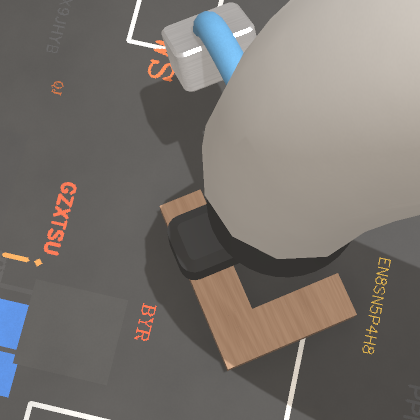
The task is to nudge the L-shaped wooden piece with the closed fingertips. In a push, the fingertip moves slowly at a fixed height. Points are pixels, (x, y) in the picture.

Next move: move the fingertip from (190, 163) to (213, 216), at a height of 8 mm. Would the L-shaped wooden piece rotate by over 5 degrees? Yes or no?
No
